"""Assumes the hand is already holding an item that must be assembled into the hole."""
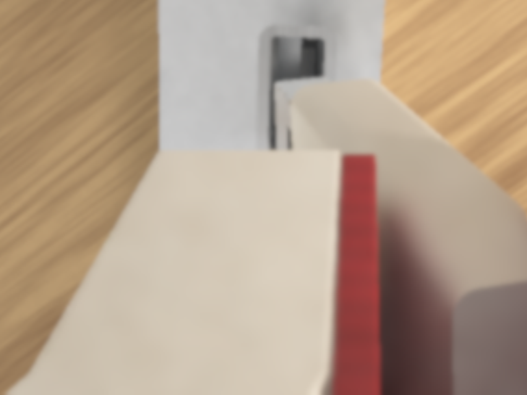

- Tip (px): [302, 148]
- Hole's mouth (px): [296, 99]
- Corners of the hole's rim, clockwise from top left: [270, 35], [325, 38], [320, 160], [267, 158]
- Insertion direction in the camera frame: [0.00, -0.32, 0.95]
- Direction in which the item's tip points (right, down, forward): [-0.28, -0.13, 0.95]
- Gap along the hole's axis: 9.1 mm
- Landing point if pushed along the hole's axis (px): [308, 99]

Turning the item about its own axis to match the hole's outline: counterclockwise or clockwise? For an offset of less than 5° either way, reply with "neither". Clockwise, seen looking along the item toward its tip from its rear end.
neither

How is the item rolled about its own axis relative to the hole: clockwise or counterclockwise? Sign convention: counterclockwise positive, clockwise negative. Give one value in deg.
3

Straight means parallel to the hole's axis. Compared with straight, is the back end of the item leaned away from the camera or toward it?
Toward the camera

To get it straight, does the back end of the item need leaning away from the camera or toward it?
Away from the camera

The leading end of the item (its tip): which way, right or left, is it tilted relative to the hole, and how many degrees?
Left, 15°

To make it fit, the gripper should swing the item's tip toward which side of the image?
Right
